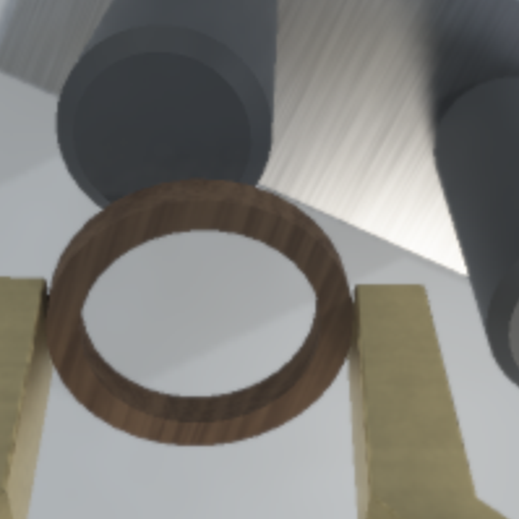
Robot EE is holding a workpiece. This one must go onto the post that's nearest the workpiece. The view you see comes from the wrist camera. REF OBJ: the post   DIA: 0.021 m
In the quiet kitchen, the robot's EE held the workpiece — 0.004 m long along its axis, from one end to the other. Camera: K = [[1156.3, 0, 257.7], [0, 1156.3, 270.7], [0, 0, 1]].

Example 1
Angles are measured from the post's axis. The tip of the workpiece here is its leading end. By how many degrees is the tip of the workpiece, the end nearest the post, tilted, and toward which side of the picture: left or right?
7° to the left
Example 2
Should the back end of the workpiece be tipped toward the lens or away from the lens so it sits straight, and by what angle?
Toward the lens, 6°
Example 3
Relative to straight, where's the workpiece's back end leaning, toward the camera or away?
It's leaning away from the camera.
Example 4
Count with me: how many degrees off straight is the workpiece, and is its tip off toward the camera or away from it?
6 degrees, toward the camera.
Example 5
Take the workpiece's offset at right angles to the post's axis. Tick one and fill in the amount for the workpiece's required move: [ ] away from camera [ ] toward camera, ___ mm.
Toward camera, 14.1 mm
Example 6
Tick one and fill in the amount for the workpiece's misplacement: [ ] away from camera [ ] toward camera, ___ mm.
Away from camera, 14.1 mm
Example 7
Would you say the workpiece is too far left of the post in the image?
No
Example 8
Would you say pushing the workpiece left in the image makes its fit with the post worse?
No
